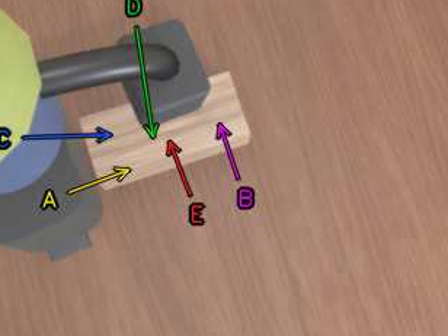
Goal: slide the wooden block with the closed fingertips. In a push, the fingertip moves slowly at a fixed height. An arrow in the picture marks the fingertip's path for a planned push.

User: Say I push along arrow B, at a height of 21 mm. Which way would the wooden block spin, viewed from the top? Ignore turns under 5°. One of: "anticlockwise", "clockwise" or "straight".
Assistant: anticlockwise

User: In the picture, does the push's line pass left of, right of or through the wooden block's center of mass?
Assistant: Right of it

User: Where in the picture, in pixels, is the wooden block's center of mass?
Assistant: (166, 131)

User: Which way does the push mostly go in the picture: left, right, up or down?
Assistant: up

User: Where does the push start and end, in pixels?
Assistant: From (238, 178) to (220, 125)
